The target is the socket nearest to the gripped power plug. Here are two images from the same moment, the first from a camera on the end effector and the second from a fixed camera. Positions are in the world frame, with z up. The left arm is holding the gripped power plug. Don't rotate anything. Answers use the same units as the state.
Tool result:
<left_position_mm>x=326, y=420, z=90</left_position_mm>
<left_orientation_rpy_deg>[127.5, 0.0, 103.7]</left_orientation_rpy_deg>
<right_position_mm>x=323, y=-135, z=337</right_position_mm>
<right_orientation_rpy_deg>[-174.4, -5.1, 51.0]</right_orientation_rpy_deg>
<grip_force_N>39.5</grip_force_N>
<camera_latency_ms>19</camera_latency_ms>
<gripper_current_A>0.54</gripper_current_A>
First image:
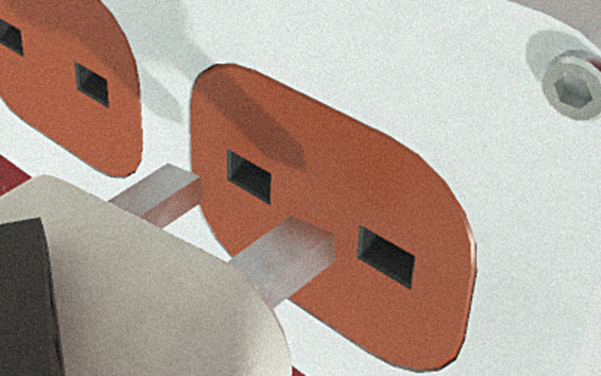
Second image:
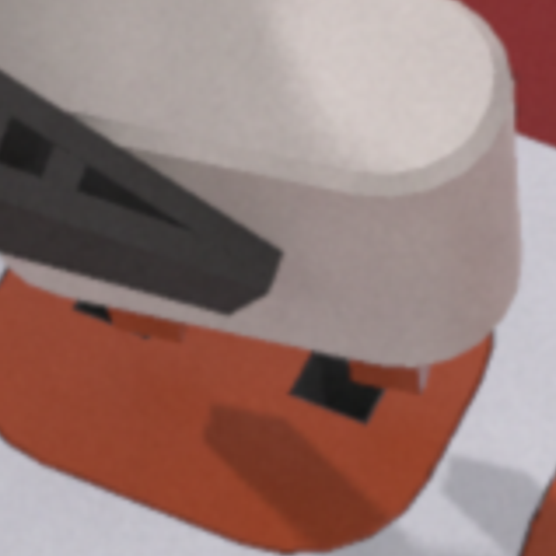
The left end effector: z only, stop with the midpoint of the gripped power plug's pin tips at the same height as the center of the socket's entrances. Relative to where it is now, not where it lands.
x=0, y=0, z=-6
